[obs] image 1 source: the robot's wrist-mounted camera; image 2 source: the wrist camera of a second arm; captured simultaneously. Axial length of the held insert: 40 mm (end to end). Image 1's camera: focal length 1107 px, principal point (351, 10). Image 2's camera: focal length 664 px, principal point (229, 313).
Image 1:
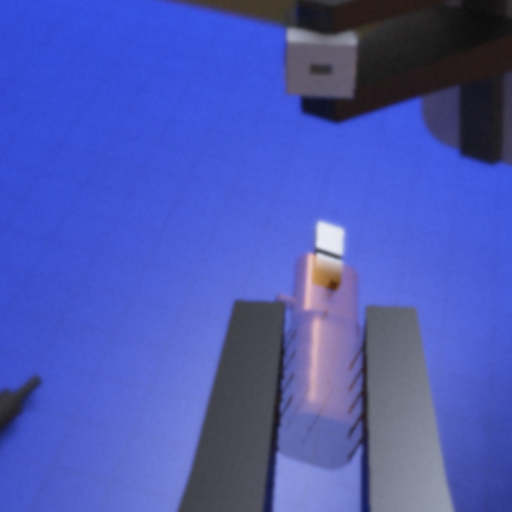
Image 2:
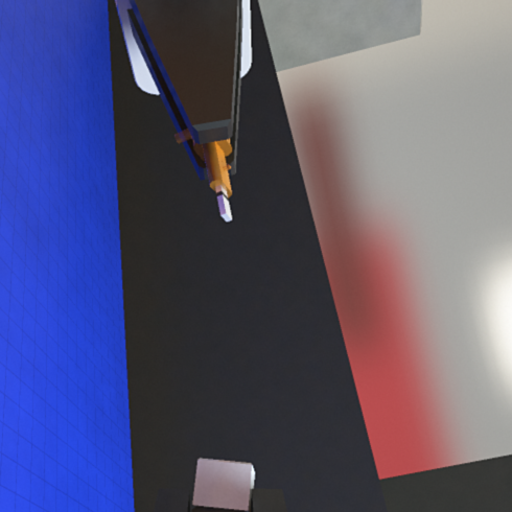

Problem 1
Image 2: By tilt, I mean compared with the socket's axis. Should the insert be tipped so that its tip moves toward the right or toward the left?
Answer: Its tip should move toward the left.

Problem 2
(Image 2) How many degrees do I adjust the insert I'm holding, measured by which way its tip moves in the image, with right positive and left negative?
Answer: -15°

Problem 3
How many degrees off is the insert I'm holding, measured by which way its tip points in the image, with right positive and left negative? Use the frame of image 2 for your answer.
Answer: 15°

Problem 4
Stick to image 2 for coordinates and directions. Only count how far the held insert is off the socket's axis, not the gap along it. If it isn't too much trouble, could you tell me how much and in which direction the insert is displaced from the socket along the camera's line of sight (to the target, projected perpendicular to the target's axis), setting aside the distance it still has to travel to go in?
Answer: 2 mm away from the camera

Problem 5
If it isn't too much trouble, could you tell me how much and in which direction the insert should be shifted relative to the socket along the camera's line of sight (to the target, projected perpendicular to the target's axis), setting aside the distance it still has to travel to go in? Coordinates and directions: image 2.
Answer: 2 mm toward the camera

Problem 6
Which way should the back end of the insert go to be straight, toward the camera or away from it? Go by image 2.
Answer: Toward the camera, by 5°.

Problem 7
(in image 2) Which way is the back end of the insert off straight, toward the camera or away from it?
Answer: Away from the camera, by 5°.

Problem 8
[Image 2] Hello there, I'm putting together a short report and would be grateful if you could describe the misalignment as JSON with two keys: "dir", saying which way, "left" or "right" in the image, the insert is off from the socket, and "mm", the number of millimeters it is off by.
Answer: {"dir": "left", "mm": 7}

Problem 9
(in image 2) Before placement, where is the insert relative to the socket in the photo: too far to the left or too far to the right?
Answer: It's too far to the left.

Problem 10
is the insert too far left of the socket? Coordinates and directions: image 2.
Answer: yes
